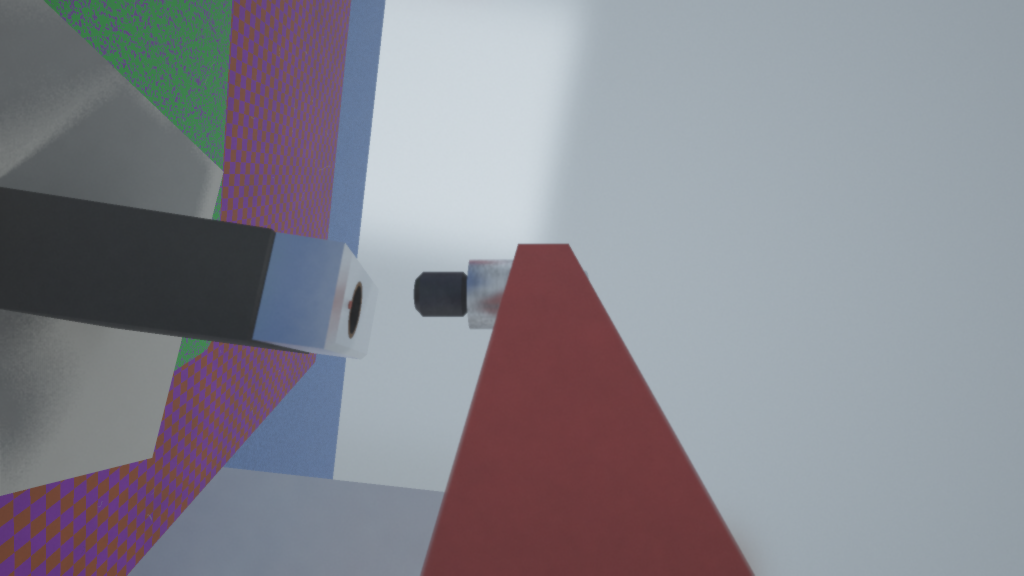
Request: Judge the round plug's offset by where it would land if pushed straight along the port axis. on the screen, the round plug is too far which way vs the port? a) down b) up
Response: b
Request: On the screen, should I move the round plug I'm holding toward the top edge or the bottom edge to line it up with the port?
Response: bottom
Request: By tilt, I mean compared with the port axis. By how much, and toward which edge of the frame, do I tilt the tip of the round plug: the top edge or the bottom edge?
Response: 8° toward the top edge
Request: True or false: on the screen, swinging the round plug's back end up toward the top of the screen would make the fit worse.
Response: True
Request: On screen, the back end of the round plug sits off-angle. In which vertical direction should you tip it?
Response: Down
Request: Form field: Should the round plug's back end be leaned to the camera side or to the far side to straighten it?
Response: The back end should be leaned 6° to the far side.
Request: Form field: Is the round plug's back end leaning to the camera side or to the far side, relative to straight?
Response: The back end leans 6° to the camera side.
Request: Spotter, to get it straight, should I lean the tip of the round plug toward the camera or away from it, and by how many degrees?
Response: Toward the camera, 6°
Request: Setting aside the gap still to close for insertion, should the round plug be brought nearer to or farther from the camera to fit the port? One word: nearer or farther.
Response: nearer
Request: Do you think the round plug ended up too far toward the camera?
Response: No
